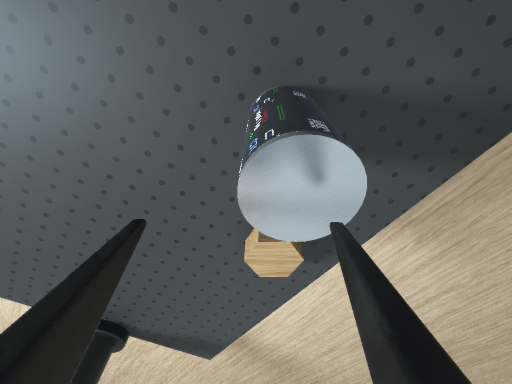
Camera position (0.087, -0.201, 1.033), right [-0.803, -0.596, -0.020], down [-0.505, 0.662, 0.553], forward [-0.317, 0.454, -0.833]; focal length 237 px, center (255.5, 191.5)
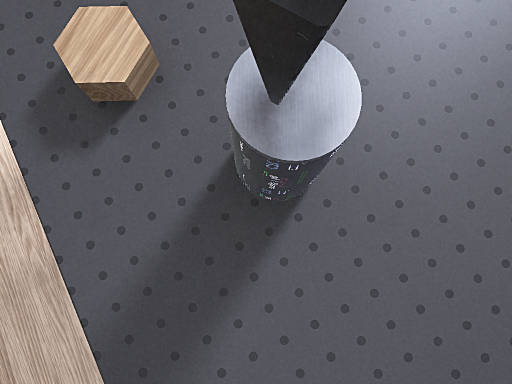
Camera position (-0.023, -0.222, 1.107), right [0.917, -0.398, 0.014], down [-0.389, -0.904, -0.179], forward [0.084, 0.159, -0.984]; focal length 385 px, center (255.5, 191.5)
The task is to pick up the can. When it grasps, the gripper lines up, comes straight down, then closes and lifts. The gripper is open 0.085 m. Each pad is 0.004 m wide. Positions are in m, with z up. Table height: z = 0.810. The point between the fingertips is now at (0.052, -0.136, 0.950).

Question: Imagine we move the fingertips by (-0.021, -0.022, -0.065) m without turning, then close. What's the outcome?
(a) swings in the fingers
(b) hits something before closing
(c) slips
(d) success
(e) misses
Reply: d

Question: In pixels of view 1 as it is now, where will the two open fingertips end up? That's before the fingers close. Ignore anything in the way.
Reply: (226, 152) and (352, 154)

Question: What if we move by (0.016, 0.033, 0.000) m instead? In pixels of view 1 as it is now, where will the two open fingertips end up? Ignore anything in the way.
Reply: (91, 246) and (258, 249)

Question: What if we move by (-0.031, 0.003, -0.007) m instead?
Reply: (204, 243) and (364, 246)

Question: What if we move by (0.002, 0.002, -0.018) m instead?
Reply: (155, 199) and (316, 201)

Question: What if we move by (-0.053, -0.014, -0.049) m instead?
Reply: (257, 197) and (383, 199)

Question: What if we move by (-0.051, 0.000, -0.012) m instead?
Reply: (239, 249) and (388, 251)

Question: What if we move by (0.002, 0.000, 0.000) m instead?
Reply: (142, 220) and (327, 222)

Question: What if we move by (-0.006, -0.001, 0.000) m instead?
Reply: (159, 225) and (341, 228)

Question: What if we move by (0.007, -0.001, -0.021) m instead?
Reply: (151, 187) and (313, 189)
